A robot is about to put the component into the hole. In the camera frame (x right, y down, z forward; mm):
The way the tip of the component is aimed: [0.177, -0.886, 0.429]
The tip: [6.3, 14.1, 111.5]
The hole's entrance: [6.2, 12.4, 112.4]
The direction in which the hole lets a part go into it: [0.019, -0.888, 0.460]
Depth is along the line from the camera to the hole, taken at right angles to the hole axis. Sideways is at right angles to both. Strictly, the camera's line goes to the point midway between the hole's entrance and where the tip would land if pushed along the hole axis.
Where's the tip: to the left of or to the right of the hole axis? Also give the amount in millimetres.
Right, 0.1 mm
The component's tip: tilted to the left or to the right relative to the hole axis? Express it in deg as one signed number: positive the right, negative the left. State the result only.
+9.2
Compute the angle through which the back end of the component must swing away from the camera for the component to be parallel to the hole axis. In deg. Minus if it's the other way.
-1.1
